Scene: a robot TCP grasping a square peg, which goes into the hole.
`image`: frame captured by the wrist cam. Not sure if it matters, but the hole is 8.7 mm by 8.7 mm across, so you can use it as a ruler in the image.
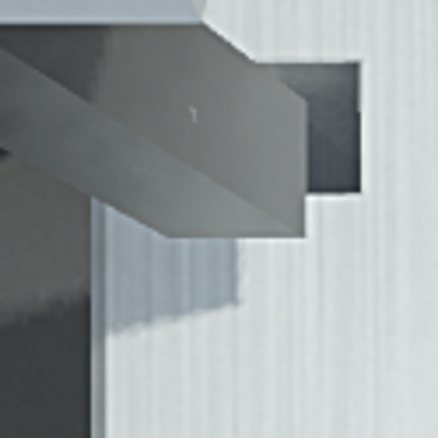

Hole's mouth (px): (293, 127)
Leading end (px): (239, 171)
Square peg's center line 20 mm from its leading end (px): (108, 85)
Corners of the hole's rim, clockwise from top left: (226, 62), (358, 61), (359, 192), (227, 193)
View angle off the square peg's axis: 23°
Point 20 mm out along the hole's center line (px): (177, 42)
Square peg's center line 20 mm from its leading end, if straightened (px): (108, 85)
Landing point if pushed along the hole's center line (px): (301, 211)
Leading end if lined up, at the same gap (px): (231, 81)
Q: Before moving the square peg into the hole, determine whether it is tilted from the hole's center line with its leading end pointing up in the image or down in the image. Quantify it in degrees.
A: 0°
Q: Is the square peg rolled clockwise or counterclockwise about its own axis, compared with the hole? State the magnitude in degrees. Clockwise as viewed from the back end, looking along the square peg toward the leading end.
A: 0°
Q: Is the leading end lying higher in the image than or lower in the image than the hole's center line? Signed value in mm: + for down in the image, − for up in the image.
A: 5.6
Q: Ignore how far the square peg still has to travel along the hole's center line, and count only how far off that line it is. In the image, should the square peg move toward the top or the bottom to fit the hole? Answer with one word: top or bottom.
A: top
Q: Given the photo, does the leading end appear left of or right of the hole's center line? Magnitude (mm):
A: 0.5 mm right
